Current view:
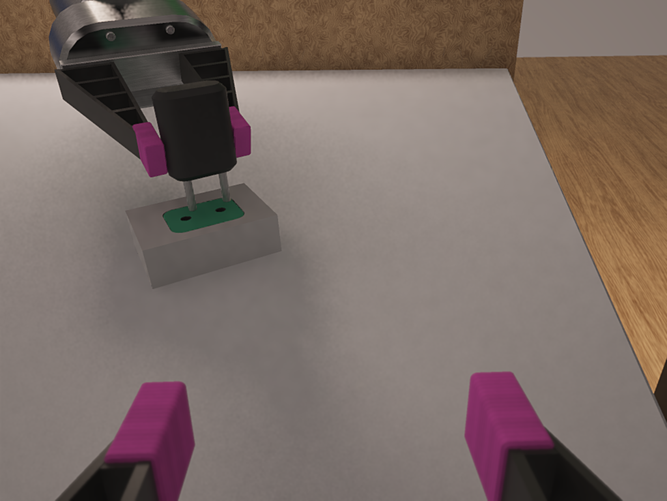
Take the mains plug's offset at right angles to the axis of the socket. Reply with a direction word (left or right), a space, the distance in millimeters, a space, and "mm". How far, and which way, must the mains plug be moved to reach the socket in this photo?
left 4.4 mm

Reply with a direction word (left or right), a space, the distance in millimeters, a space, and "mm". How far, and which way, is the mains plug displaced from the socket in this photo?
right 4.4 mm

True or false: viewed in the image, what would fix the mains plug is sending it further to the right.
False
